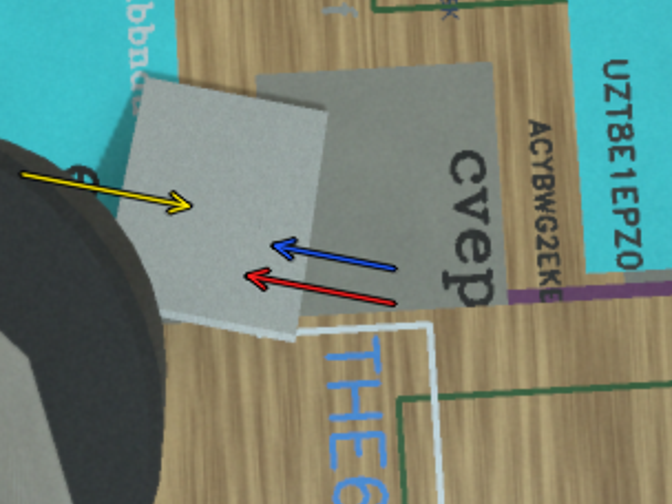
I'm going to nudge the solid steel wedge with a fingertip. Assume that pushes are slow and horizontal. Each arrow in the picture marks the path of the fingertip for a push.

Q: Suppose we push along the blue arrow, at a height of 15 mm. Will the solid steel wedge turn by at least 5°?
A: No
